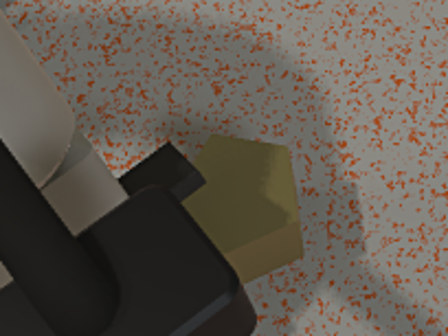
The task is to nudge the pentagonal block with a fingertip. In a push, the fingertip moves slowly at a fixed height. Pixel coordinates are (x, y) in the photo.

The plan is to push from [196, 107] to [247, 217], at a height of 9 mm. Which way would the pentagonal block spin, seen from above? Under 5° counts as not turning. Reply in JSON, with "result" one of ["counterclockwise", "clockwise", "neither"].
{"result": "neither"}
